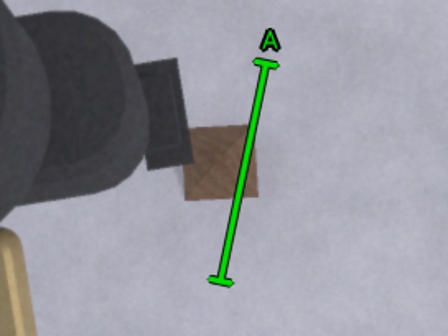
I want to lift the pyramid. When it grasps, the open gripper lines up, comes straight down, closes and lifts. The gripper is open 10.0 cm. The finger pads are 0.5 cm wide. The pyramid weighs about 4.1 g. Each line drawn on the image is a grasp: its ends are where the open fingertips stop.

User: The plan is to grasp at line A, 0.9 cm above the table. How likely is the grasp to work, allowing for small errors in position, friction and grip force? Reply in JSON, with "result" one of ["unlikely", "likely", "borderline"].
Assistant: {"result": "unlikely"}
